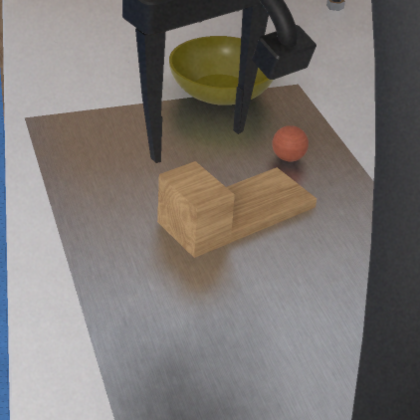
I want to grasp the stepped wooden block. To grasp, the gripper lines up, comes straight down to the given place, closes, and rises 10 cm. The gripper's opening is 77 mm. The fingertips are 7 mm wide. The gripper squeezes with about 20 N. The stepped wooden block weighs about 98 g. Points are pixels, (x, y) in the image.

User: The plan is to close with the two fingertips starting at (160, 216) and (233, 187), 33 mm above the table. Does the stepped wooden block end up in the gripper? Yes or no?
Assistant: Yes
